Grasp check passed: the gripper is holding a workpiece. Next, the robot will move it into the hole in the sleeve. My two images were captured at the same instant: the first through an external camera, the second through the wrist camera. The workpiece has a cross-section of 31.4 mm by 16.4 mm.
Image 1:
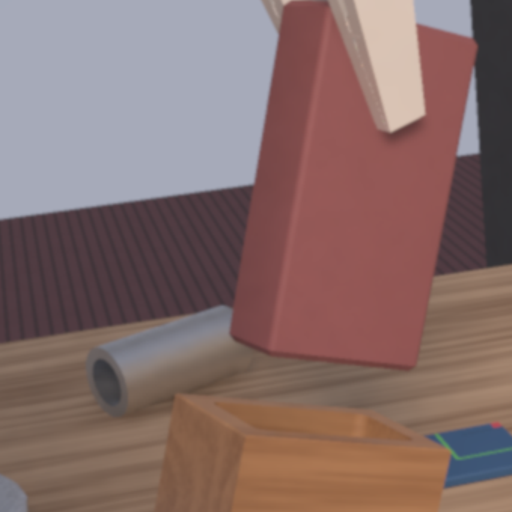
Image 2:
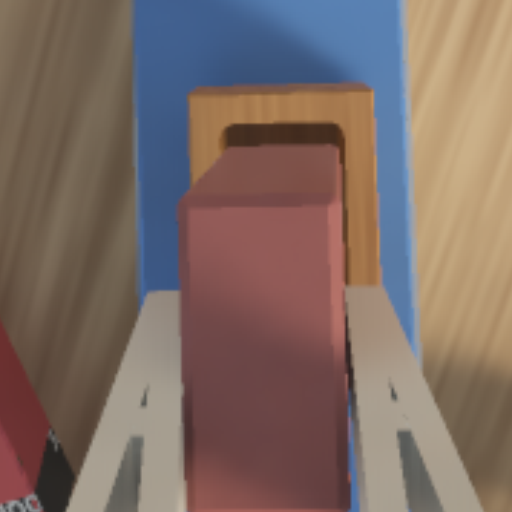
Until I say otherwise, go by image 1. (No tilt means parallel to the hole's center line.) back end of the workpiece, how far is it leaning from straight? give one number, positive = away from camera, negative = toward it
+2°
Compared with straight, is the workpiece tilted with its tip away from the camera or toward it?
It's tilted with its tip toward the camera.
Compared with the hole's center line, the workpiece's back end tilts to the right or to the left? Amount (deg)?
left, 1°
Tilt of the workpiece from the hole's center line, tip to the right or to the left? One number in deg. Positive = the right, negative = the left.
1
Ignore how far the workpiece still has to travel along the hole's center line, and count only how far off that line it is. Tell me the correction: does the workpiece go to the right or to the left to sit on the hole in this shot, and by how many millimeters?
To the right, 1 millimeter
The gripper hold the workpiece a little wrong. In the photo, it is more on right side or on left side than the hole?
Left side
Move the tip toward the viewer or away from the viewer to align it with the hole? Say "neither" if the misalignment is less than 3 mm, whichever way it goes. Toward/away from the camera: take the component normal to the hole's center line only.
neither
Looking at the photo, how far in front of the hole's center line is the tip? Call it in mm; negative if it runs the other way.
1
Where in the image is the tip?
[322, 356]
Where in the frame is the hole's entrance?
[314, 421]
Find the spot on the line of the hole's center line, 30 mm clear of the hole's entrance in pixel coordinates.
[346, 260]
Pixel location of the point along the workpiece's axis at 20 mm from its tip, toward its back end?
[342, 246]
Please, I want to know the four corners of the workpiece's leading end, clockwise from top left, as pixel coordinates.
[234, 341], [368, 356], [408, 371], [271, 356]
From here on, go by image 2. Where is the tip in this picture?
[285, 257]
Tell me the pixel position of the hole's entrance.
[284, 237]
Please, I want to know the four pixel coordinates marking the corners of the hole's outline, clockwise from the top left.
[218, 124], [344, 121], [352, 351], [225, 354]
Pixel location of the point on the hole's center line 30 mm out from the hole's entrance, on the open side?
[285, 272]
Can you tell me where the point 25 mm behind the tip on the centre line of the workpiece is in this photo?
[277, 290]
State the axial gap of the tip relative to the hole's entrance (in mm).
12 mm
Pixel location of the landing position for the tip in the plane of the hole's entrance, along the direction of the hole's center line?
[285, 243]
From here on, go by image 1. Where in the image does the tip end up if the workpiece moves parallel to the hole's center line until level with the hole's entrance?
[309, 421]
